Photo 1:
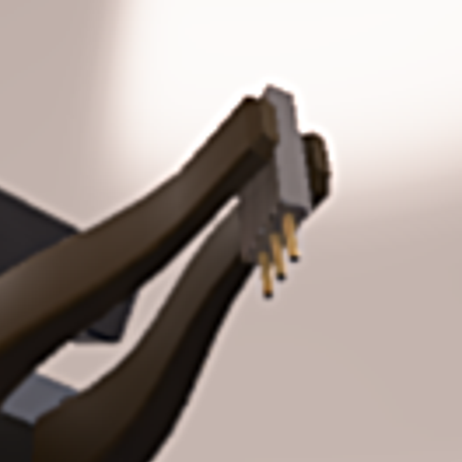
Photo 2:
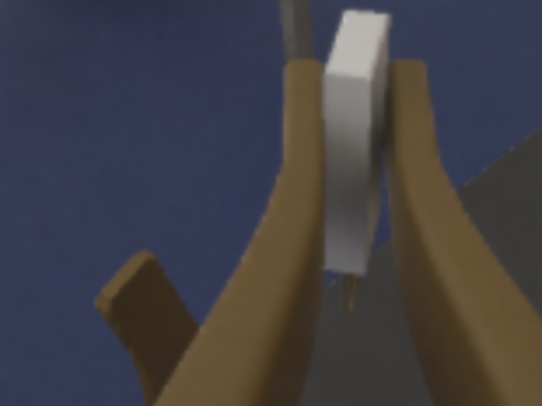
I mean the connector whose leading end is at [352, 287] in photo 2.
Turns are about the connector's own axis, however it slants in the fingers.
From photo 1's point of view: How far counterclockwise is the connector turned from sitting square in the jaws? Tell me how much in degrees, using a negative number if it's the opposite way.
+12
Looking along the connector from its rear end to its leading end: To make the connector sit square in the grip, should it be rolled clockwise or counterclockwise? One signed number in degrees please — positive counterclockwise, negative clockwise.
+12
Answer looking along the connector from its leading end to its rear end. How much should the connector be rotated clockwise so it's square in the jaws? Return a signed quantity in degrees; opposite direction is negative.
+12
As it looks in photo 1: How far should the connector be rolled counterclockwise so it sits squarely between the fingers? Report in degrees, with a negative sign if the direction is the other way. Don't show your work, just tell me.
-12
